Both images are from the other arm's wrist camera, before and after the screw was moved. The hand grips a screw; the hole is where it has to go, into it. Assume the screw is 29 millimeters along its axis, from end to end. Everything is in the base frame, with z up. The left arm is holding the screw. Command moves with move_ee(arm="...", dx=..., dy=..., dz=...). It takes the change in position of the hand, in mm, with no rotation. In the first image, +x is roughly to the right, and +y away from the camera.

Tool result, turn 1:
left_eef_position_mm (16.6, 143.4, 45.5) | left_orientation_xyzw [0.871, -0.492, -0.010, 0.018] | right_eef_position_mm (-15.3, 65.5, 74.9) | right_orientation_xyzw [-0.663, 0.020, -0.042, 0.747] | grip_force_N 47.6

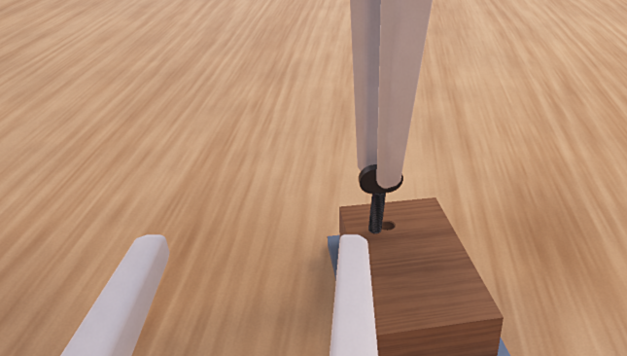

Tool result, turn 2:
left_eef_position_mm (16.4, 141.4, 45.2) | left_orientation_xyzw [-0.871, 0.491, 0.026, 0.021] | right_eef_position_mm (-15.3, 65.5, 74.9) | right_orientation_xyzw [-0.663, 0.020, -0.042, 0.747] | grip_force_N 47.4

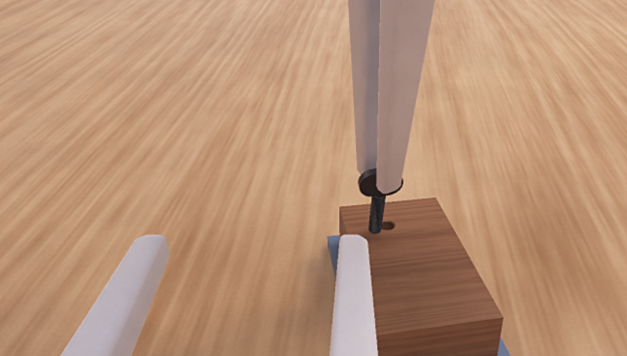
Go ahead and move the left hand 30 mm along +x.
move_ee(arm="left", dx=30.0, dy=0.0, dz=0.0)

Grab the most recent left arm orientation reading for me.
[-0.871, 0.491, 0.026, 0.021]
